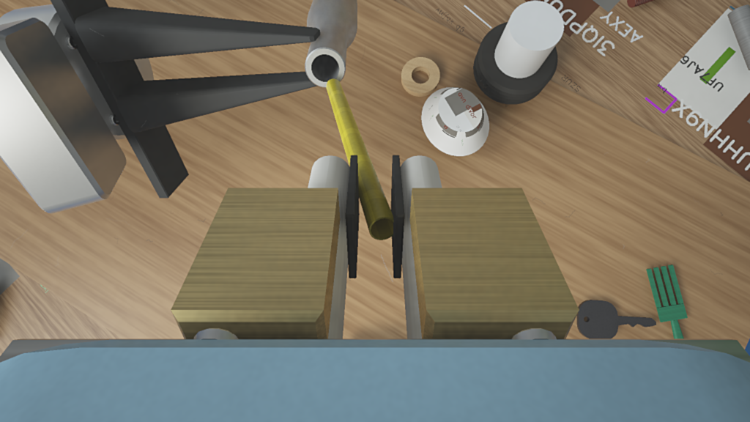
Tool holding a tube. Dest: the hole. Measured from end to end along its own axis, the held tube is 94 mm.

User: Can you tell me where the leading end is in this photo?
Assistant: [333, 86]
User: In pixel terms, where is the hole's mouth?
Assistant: [325, 68]
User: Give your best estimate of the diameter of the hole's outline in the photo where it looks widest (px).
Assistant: 29 px
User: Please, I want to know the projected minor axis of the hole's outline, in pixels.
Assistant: 27 px
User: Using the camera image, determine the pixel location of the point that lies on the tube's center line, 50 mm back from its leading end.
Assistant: [352, 139]
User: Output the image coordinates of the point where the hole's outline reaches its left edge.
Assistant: [311, 65]
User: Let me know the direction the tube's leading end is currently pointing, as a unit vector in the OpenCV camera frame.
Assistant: [-0.18, -0.54, 0.82]
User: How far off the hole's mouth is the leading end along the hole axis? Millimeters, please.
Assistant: 1 mm
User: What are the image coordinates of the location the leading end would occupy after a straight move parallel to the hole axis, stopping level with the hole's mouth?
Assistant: [333, 84]
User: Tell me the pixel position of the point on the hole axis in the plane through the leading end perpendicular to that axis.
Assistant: [325, 69]
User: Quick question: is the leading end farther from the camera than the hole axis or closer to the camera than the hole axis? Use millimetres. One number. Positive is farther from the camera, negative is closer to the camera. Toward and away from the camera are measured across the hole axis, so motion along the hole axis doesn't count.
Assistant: 6
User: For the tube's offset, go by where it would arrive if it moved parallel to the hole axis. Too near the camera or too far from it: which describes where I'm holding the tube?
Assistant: Too far from it.
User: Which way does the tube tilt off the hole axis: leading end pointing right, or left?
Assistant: Left
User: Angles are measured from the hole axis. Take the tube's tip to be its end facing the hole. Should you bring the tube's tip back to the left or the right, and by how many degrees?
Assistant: The right, 8°
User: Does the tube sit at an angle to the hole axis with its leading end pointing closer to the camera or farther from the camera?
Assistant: Farther
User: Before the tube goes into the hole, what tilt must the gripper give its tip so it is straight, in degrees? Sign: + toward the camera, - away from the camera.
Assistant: +6°
